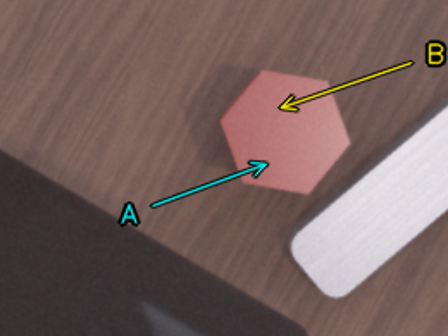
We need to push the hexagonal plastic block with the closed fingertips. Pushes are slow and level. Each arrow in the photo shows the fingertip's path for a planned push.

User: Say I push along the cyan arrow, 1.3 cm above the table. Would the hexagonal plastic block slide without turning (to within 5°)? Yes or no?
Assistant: No

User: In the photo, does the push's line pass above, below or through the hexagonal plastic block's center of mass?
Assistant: Below it

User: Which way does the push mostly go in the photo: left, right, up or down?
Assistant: right

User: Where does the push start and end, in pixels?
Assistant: From [152, 205] to [265, 164]
